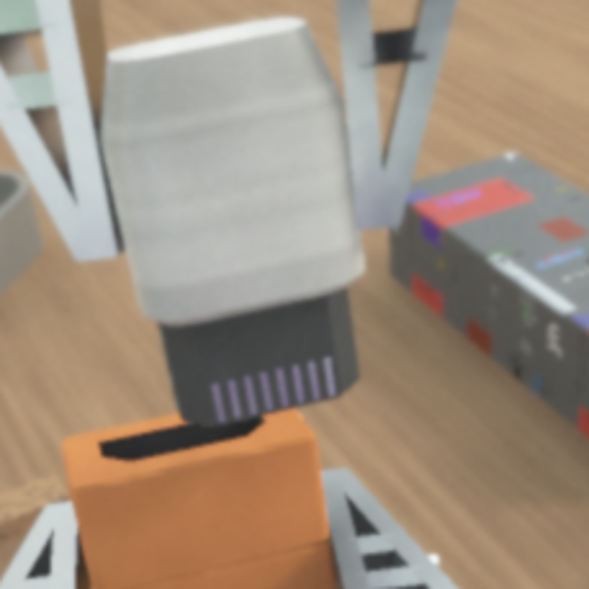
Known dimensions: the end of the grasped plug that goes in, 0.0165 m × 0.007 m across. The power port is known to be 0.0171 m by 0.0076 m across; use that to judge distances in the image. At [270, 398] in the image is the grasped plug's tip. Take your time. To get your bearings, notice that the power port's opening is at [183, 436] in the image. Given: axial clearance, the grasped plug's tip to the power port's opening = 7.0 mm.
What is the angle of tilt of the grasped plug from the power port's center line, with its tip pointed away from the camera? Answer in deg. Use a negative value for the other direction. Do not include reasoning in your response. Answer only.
+4

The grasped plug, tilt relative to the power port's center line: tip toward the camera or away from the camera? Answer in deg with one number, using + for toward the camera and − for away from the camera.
-4

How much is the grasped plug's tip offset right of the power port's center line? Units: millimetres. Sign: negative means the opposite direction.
+8.7

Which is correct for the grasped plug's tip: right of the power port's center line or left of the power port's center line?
right

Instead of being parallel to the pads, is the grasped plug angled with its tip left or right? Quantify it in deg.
2 deg right

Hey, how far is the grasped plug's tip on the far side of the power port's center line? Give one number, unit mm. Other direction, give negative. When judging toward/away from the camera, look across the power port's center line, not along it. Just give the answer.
-12.7

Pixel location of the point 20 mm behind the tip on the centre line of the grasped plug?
[230, 174]

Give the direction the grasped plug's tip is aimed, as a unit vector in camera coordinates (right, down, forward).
[0.15, 0.86, 0.48]

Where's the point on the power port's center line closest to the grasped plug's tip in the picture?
[171, 372]

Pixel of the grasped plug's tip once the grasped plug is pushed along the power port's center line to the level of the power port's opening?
[281, 469]
